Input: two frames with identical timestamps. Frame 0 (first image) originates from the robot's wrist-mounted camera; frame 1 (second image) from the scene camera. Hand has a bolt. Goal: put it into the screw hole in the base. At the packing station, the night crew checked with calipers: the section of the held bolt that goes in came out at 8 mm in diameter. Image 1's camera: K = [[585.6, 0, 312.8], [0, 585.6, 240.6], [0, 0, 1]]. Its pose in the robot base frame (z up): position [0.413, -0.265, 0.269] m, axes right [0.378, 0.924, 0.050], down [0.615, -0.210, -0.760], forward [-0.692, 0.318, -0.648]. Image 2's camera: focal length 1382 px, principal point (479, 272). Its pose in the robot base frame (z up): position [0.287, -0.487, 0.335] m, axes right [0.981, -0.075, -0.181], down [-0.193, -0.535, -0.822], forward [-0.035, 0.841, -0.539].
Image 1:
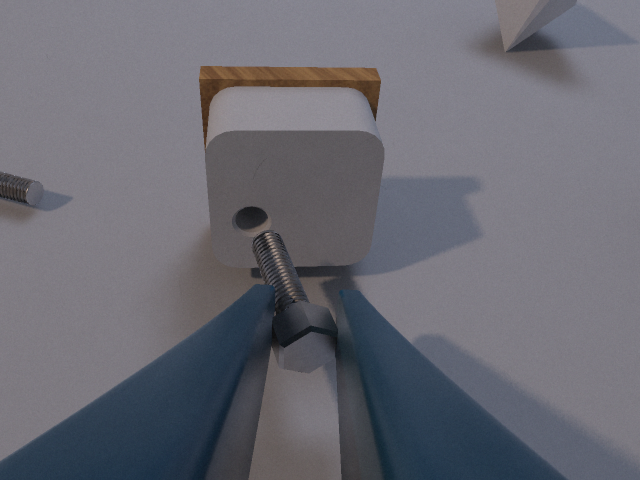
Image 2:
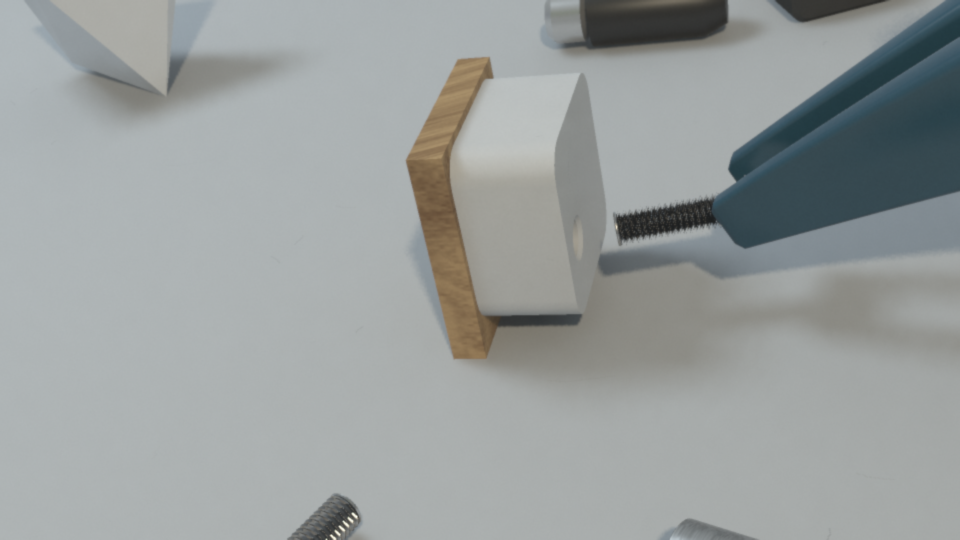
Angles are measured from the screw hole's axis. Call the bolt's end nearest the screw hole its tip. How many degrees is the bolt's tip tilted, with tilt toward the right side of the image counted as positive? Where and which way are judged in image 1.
-12.1°

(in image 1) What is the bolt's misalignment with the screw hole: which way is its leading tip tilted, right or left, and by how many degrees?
Left, 12.1 degrees

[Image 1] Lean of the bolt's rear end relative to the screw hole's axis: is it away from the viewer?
no

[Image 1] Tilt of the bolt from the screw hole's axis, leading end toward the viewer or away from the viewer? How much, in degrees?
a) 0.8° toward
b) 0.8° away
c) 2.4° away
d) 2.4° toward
c

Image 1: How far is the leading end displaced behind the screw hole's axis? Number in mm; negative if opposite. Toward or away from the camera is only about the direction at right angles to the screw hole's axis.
0.3

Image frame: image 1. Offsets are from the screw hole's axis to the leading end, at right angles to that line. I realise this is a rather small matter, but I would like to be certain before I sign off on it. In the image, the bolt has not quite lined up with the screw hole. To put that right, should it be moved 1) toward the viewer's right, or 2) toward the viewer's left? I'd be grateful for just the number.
2
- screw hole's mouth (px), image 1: (251, 221)
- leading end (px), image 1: (266, 242)
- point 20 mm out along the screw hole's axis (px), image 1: (252, 275)
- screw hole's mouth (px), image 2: (578, 238)
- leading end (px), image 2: (615, 229)
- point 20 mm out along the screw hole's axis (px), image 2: (669, 235)
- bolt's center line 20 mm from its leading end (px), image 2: (707, 212)
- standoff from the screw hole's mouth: 7.8 mm
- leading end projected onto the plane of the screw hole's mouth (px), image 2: (580, 230)
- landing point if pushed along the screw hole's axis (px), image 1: (265, 222)

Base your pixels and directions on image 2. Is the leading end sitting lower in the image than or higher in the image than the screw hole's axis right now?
higher

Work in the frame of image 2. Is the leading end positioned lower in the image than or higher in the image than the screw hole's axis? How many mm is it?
higher, 1.7 mm
